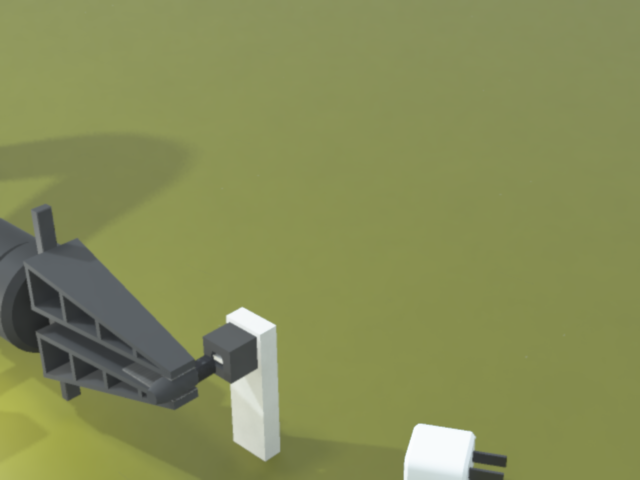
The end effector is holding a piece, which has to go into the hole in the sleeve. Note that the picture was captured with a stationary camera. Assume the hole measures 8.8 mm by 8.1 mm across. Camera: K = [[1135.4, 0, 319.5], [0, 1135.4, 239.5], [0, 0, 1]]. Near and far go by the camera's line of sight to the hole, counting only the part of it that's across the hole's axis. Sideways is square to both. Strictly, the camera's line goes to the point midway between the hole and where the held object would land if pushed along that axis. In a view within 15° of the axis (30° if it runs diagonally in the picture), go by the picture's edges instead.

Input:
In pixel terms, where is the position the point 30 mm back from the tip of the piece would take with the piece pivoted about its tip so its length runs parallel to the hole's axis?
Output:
(161, 390)
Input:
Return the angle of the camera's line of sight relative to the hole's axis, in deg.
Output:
59 degrees
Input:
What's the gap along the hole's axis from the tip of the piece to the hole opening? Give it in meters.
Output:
0.0044 m
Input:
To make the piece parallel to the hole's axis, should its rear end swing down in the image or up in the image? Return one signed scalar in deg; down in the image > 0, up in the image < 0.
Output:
-1
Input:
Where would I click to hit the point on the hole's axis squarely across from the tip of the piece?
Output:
(210, 364)
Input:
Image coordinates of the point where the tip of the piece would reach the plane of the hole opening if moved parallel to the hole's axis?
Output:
(217, 358)
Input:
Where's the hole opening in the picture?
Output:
(216, 360)
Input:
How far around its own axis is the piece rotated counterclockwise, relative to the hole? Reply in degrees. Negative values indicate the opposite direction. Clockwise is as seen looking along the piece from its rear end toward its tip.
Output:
2
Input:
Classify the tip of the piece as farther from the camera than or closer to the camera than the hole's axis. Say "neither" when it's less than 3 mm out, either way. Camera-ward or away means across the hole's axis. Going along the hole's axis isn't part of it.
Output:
neither
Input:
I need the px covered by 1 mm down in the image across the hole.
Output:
2.1
